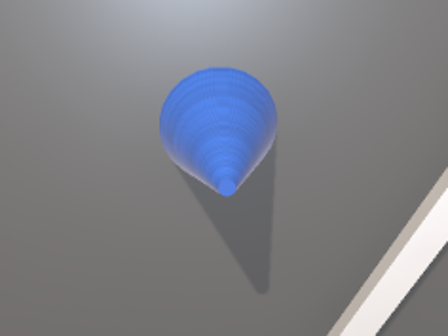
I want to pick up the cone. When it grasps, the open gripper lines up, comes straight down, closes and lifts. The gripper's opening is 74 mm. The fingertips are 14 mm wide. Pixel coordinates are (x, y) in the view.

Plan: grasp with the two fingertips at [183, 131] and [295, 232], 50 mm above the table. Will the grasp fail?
No.
